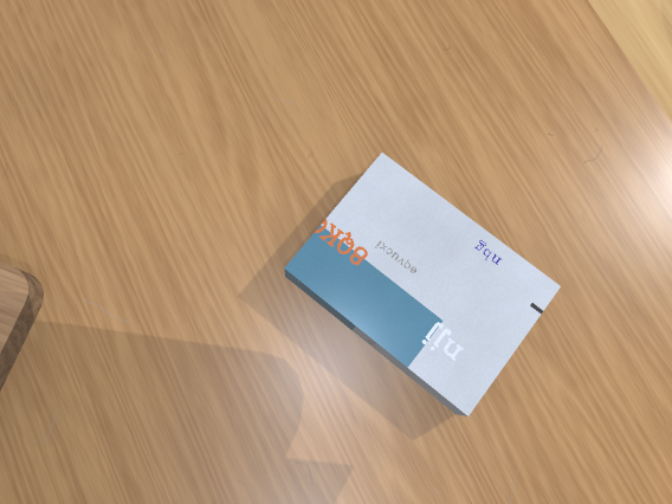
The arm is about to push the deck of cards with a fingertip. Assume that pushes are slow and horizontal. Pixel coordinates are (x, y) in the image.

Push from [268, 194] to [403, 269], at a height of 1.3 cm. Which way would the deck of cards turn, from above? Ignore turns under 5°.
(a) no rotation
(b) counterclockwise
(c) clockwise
a

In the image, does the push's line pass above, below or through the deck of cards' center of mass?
Through it

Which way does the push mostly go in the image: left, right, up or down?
right
